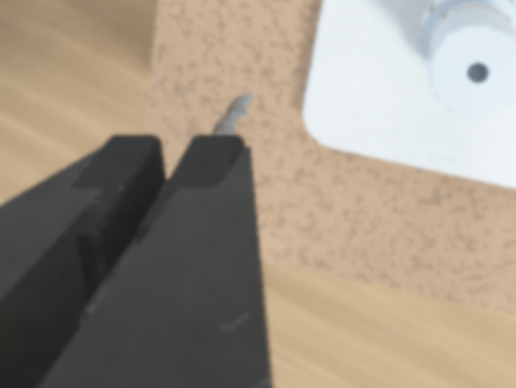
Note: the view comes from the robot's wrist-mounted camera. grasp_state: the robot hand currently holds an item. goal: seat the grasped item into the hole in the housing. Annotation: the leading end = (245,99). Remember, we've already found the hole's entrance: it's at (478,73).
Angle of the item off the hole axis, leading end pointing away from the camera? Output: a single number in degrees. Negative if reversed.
0.0
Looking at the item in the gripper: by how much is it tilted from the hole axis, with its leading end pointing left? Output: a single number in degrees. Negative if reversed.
0.0
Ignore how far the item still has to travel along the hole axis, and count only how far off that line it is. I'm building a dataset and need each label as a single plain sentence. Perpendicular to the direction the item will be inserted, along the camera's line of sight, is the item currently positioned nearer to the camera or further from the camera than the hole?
It is positioned further from the camera.
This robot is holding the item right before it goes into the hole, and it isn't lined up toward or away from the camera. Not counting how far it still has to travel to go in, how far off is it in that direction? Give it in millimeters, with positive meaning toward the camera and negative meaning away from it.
-12 mm
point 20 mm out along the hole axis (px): (483,116)
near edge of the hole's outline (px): (481,62)
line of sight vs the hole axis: 17.2°
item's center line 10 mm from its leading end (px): (230,122)
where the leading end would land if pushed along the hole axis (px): (256,82)
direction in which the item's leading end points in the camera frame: [0.03, -0.37, 0.93]
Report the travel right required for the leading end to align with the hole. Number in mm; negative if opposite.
33
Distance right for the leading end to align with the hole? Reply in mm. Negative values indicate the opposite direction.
33
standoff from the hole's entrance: 8 mm
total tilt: 0.0°
